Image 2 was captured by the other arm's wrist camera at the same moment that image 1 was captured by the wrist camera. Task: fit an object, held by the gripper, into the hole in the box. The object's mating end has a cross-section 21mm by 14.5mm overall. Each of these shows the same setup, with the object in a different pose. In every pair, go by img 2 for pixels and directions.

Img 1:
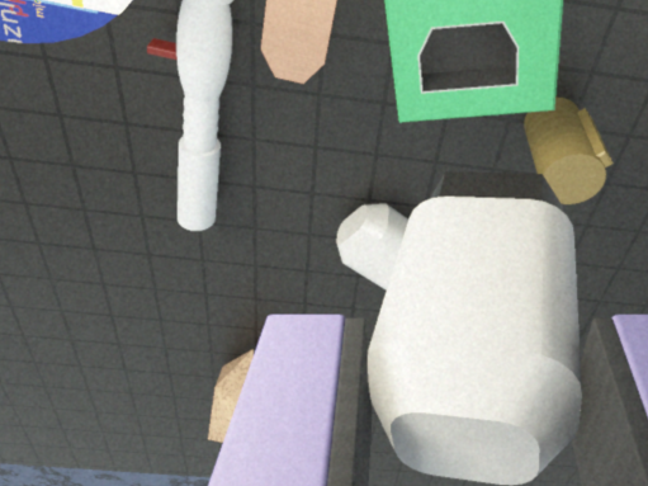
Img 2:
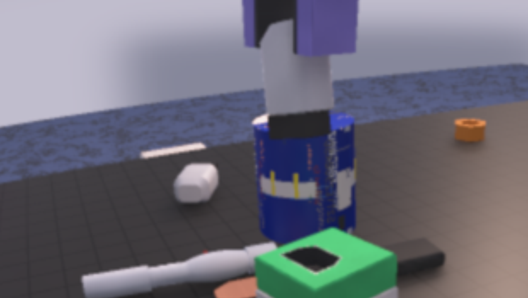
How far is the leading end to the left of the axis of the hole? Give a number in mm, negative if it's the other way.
1.7

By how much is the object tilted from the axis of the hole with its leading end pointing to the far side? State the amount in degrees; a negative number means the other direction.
-11

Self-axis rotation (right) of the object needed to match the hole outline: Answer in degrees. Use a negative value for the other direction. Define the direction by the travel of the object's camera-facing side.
-1

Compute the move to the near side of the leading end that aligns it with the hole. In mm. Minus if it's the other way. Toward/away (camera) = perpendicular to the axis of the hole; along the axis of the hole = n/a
-1.4

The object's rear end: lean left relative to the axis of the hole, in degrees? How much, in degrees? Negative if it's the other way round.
4
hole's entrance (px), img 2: (313, 257)
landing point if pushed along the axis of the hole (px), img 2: (308, 259)

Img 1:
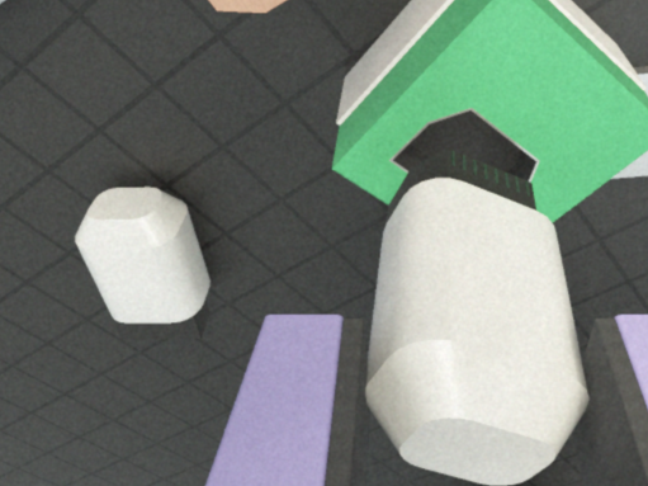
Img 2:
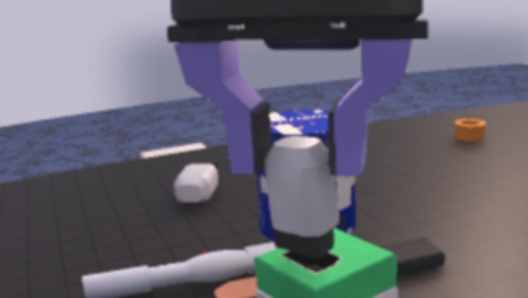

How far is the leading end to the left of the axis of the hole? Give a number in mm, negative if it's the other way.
1.5

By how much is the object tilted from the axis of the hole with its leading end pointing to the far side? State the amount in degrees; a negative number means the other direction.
2

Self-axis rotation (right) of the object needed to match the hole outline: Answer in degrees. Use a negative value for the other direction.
-16

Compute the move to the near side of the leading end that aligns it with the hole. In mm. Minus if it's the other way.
-1.3

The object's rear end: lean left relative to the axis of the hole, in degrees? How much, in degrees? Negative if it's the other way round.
4
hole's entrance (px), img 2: (313, 257)
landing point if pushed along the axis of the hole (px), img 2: (309, 259)

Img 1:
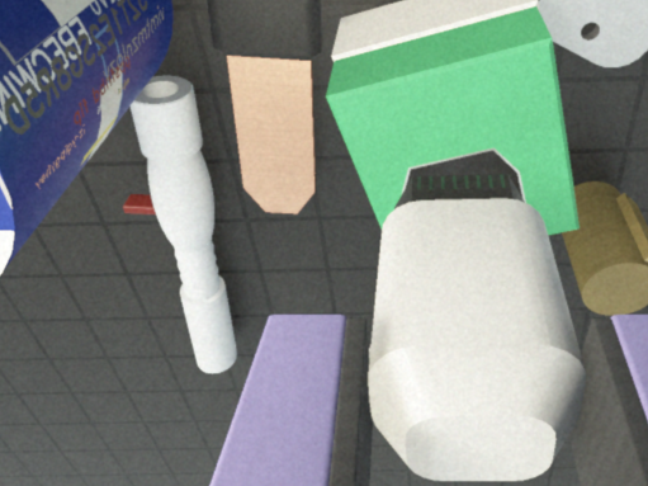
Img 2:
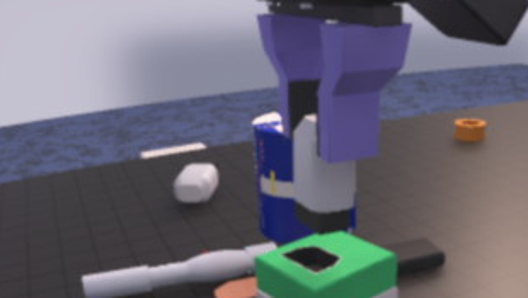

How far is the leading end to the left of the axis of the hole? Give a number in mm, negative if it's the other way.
-4.7

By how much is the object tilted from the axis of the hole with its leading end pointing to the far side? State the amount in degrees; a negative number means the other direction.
-2

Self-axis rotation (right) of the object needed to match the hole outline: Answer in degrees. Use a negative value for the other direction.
13

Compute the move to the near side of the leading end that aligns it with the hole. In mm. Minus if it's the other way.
3.5

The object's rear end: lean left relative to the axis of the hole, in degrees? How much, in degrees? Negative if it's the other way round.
-2
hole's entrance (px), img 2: (313, 257)
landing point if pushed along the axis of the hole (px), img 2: (325, 253)
